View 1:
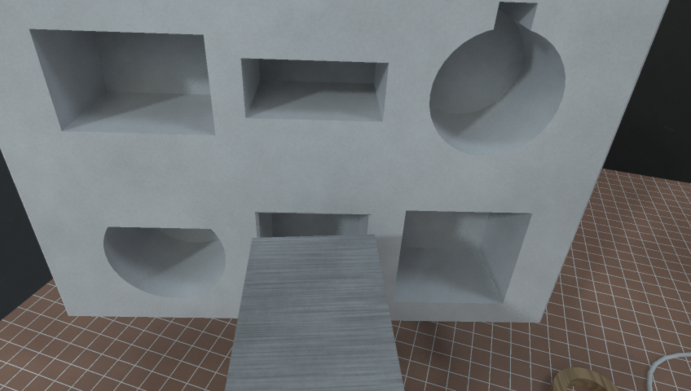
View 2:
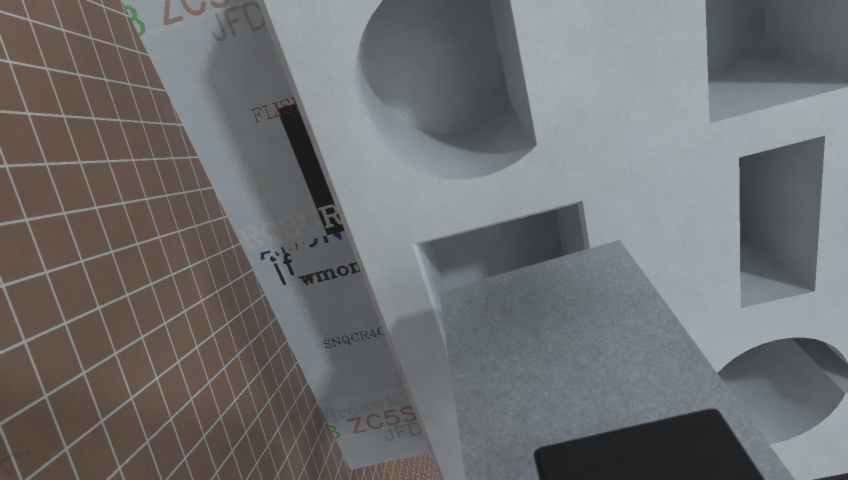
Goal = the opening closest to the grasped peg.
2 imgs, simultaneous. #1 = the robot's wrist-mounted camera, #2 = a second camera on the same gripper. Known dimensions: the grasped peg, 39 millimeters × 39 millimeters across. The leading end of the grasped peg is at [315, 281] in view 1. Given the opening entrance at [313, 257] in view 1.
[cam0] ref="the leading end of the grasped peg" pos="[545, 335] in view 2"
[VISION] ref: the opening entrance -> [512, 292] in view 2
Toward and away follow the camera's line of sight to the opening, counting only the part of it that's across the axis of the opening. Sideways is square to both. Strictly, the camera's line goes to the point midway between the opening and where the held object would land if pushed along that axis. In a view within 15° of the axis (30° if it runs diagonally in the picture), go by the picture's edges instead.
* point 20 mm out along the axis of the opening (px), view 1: [311, 296]
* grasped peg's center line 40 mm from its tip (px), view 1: [316, 384]
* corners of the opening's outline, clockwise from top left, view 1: [258, 214], [368, 216], [361, 296], [263, 294]
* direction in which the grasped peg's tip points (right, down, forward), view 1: [-0.05, -0.53, 0.85]
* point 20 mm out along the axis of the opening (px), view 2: [527, 342]
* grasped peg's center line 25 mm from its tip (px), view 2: [577, 419]
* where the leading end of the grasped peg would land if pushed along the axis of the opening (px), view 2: [530, 292]
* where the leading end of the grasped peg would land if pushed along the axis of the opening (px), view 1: [316, 248]
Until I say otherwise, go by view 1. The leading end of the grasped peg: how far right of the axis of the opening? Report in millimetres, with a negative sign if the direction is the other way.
+1.1
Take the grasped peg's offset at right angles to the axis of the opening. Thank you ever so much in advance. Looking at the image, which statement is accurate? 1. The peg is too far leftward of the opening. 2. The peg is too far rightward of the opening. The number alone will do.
2
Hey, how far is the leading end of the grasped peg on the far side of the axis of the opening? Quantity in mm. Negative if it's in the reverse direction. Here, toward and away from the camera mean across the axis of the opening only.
-4.4
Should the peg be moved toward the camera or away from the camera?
away from the camera
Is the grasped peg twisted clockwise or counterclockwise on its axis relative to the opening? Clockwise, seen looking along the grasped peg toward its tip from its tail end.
counterclockwise
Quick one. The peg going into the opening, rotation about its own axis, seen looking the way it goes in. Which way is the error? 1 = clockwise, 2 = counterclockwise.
2
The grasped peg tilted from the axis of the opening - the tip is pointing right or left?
left
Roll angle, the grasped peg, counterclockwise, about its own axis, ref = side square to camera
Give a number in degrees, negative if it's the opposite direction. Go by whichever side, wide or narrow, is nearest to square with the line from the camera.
+1
